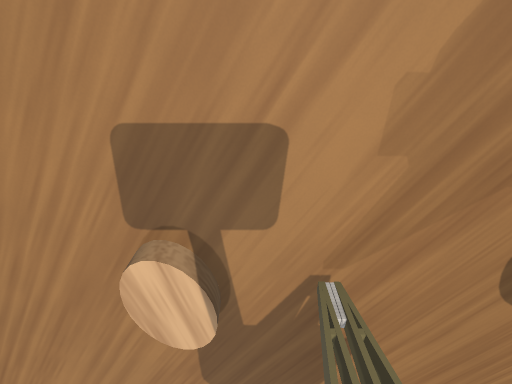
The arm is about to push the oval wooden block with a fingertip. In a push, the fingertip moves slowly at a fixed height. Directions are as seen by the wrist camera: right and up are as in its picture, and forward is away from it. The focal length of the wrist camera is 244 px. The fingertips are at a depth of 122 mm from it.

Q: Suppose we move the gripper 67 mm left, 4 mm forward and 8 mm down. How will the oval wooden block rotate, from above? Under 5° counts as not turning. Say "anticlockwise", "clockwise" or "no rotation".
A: no rotation
